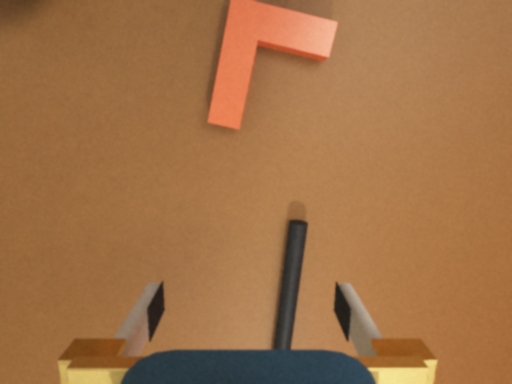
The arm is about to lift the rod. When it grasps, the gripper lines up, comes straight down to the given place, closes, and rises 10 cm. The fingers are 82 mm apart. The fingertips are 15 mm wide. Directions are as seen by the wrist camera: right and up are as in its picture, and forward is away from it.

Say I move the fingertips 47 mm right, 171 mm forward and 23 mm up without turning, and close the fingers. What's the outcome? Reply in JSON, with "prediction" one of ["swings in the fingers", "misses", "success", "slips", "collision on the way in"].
{"prediction": "success"}

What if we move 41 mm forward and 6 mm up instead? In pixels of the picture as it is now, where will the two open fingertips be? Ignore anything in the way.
[183, 264] and [318, 265]

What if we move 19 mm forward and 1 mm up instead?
[174, 282] and [326, 283]

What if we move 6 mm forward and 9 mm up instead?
[167, 273] and [331, 273]

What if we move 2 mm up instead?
[164, 290] and [334, 291]
